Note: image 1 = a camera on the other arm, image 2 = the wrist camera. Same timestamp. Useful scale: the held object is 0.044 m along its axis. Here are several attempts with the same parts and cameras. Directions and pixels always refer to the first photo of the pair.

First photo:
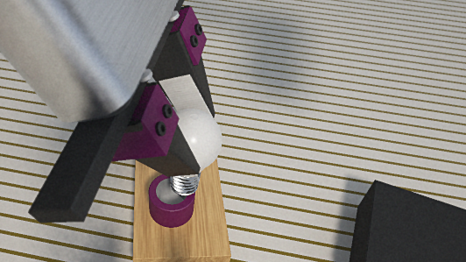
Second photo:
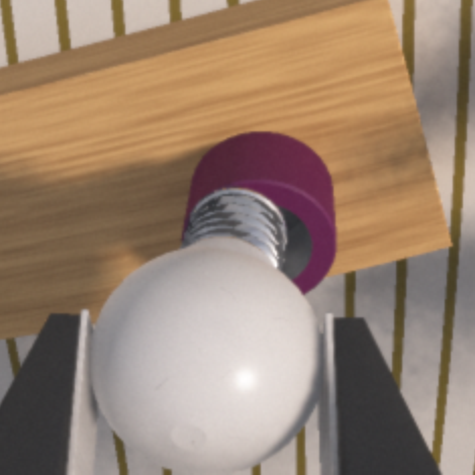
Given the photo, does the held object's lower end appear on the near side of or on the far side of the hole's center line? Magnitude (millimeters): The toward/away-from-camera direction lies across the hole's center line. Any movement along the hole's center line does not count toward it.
Far side, 2 mm

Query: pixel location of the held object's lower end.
(183, 184)

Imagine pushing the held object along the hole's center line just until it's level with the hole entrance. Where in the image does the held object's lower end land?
(183, 188)

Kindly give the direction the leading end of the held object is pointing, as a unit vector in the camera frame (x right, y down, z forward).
[-0.10, 0.72, 0.69]

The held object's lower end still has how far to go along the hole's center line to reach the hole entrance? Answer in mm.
3 mm

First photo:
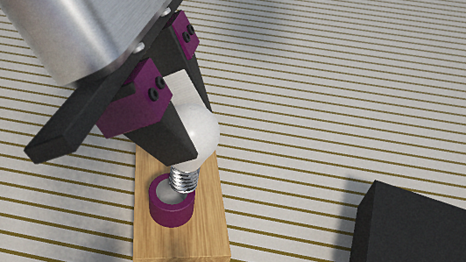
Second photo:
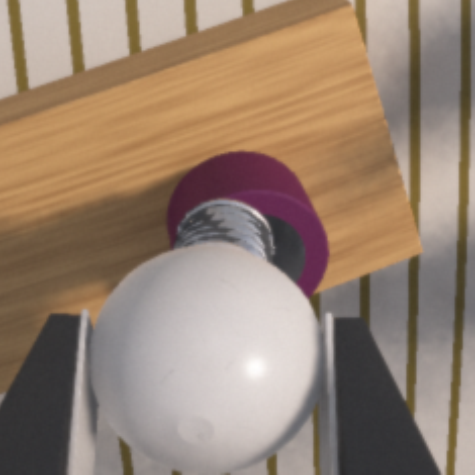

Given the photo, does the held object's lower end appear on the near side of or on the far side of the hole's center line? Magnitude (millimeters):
Far side, 3 mm

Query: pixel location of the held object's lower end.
(183, 184)

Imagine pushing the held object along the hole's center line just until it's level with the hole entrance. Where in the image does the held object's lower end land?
(183, 185)

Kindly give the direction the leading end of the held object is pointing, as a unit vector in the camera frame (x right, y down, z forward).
[-0.09, 0.81, 0.58]

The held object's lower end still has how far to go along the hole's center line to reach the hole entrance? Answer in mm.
1 mm

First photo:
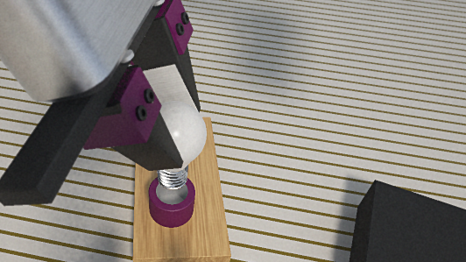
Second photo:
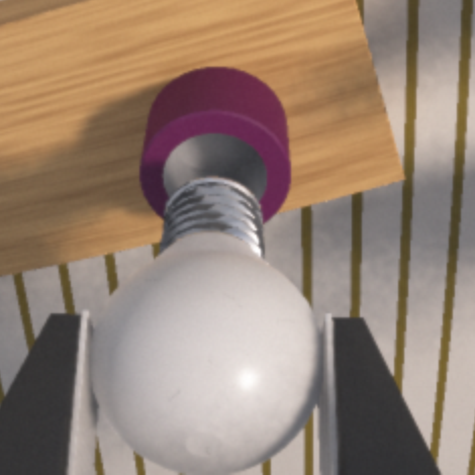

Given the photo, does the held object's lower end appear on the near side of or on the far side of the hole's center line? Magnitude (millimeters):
0 mm

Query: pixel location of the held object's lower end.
(172, 178)

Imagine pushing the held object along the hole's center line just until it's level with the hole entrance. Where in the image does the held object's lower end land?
(172, 190)

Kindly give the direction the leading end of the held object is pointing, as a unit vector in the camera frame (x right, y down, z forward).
[-0.04, 0.68, 0.73]

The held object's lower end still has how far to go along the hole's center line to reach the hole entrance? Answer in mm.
10 mm

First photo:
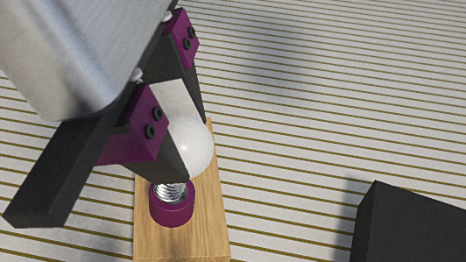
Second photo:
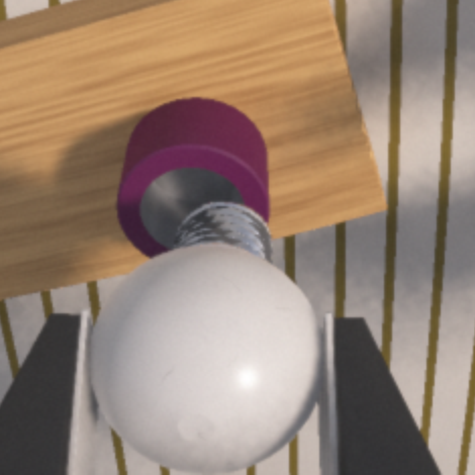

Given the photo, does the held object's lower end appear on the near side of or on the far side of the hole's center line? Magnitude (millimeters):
Near side, 4 mm

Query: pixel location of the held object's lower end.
(168, 190)

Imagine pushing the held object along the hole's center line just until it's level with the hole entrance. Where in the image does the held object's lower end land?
(167, 198)

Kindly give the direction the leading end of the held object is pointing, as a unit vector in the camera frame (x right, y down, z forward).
[-0.21, 0.68, 0.71]

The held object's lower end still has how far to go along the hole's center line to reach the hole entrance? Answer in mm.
7 mm

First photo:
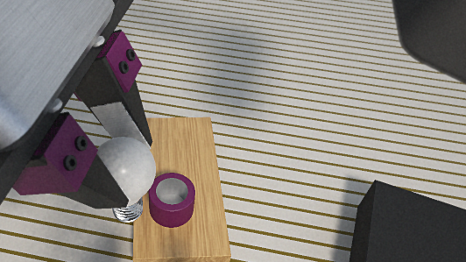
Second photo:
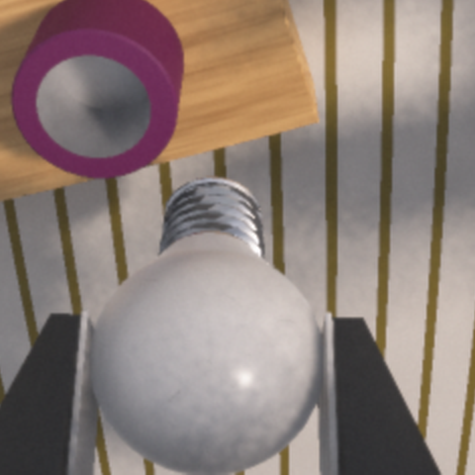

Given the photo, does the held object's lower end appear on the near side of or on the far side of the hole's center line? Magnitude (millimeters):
Near side, 10 mm

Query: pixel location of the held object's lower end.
(128, 210)

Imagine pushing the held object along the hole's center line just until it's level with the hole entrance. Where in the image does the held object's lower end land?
(128, 210)

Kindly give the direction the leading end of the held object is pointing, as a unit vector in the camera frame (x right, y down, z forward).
[-0.03, 0.68, 0.73]

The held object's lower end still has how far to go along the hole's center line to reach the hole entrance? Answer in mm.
0 mm
